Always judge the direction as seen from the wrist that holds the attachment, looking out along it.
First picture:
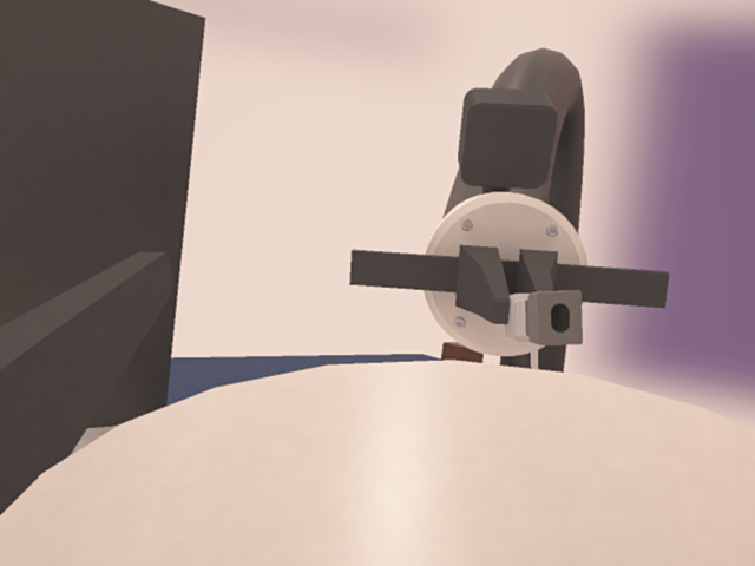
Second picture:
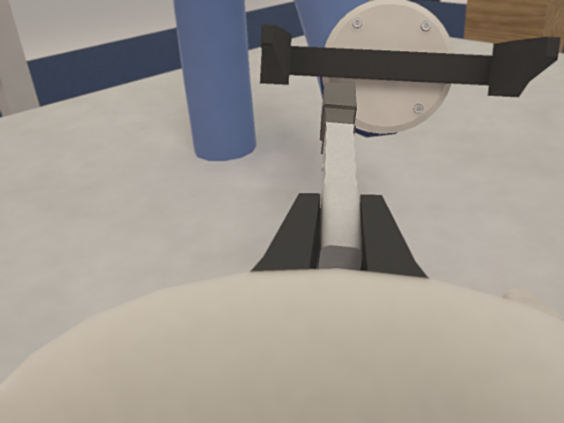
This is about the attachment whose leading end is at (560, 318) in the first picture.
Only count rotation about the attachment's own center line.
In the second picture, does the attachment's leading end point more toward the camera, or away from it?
away

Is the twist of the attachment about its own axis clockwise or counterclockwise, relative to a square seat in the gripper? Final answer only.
clockwise

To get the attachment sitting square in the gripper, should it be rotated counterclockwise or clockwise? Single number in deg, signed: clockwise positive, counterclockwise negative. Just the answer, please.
-5
